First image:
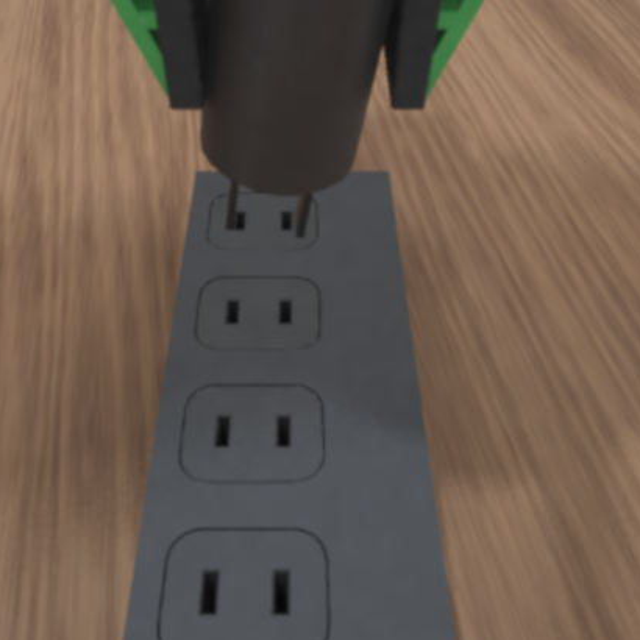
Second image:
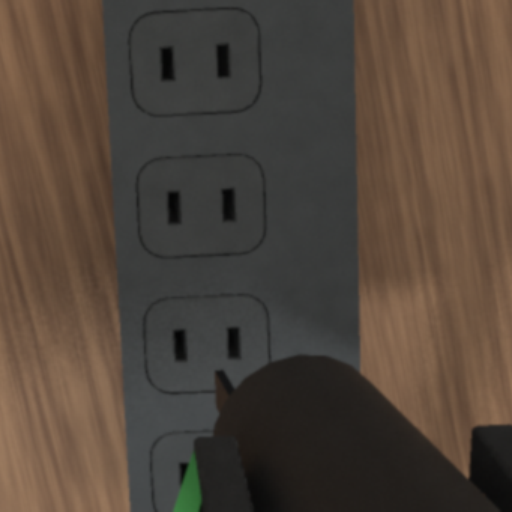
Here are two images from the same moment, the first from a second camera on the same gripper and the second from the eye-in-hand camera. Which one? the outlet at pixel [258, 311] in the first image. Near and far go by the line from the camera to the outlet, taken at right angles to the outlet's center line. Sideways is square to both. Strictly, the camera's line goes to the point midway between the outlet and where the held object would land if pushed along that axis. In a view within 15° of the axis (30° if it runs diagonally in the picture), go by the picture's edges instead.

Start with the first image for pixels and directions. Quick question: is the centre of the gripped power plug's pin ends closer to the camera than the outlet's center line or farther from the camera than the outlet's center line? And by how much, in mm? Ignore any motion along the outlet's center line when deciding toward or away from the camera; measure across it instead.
19 mm closer
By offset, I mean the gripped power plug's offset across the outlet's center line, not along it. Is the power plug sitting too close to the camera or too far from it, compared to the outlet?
Too close
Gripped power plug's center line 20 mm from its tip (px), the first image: (279, 134)
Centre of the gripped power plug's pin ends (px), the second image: (255, 382)
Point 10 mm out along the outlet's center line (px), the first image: (257, 282)
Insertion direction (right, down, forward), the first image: [0.00, 0.73, 0.68]
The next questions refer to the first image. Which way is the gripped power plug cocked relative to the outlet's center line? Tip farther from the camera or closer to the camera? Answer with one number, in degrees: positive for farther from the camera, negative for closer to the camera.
1
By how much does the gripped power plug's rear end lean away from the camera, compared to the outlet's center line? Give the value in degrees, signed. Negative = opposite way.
-1
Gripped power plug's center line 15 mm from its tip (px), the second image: (290, 434)
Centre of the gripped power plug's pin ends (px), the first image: (265, 223)
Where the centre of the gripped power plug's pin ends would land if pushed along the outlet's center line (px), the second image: (218, 286)
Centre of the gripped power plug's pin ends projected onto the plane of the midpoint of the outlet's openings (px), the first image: (270, 376)
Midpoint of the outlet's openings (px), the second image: (201, 206)
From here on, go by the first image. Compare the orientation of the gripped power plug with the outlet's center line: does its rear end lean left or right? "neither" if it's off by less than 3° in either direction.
Right
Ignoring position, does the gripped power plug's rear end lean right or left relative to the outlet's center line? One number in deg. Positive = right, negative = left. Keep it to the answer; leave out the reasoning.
8
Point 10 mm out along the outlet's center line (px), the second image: (206, 217)
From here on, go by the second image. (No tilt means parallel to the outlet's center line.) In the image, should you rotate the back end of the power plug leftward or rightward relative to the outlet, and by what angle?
Leftward, 8°
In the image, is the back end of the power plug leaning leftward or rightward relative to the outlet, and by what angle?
Rightward, 8°
